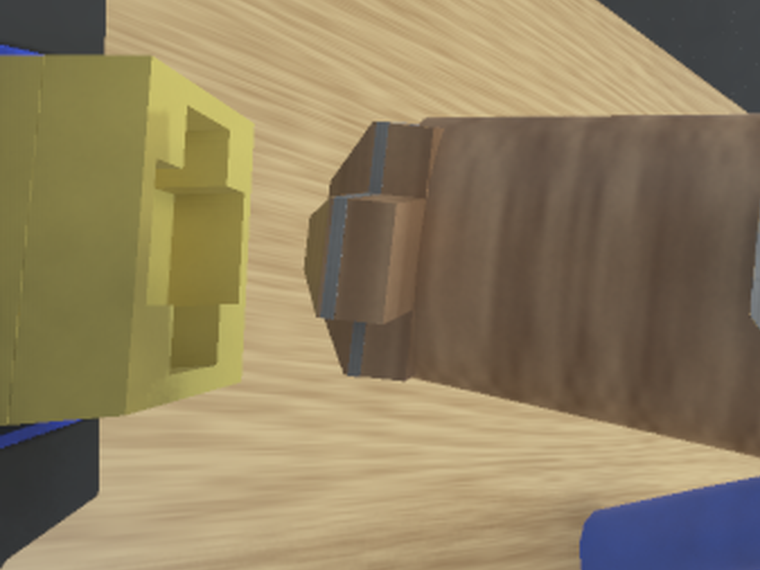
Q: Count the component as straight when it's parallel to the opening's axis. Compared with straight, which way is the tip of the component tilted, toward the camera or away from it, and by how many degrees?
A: Away from the camera, 14°

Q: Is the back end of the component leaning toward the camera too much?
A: Yes

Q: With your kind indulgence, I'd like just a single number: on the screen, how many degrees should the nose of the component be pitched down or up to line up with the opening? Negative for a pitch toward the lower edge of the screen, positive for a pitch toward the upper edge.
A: -8°

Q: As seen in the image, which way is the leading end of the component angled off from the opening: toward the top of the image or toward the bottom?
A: top

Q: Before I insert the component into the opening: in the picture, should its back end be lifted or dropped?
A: Lifted

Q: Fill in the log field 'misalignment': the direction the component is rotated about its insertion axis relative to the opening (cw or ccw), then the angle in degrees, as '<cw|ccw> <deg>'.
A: ccw 10

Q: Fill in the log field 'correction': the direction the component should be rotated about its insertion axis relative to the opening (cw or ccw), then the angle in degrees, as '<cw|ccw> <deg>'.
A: cw 10

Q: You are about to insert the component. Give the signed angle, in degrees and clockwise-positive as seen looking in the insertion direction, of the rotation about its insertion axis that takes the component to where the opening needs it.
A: +10°

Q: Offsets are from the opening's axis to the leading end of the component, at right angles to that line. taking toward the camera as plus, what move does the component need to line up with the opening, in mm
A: -12.7 mm
